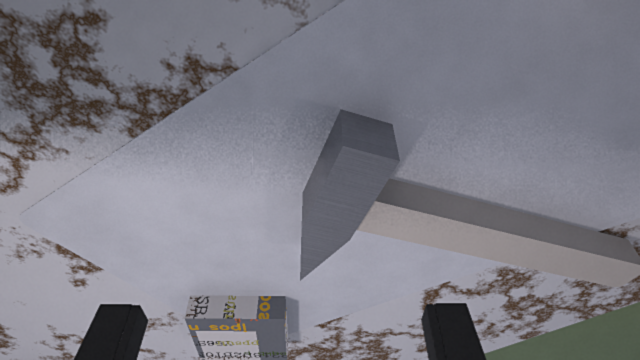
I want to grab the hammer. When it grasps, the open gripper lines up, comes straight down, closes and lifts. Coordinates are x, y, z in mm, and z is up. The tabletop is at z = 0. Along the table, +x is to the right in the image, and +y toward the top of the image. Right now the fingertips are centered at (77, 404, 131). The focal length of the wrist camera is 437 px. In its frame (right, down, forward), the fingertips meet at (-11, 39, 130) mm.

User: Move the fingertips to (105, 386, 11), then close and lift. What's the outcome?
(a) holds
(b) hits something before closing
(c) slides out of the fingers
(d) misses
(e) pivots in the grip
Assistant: c

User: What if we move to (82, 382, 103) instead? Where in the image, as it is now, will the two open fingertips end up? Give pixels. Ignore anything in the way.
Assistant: (197, 274) and (415, 274)

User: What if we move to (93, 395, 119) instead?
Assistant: (211, 292) and (461, 291)

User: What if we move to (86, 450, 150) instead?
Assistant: (100, 280) and (530, 279)
